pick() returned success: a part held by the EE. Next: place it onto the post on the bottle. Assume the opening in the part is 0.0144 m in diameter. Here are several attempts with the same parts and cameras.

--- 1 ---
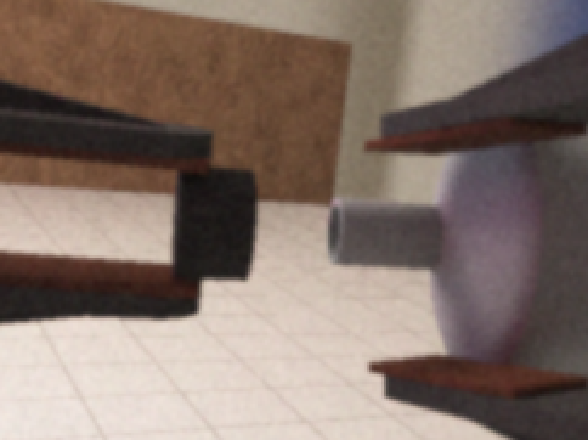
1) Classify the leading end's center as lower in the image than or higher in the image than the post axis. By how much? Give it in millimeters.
0.0 mm
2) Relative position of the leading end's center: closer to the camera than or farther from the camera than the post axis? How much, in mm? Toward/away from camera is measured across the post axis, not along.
0.0 mm
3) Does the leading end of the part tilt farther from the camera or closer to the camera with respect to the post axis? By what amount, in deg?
0.0°
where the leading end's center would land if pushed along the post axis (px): (333, 231)

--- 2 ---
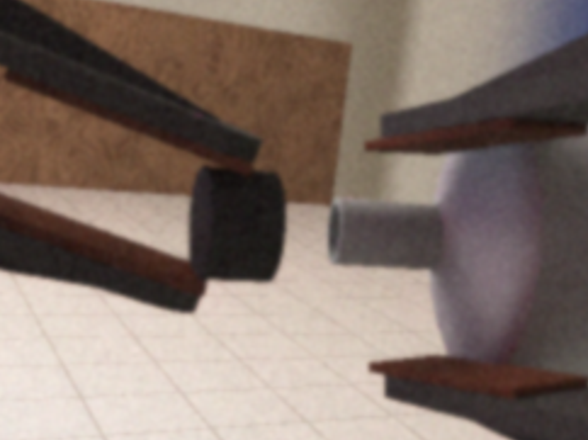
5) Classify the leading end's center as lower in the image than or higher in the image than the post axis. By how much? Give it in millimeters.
0.1 mm lower
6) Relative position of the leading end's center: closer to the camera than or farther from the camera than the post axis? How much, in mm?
0.5 mm closer
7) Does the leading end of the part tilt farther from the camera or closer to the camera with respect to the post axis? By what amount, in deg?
7.1° farther
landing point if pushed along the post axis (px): (334, 231)
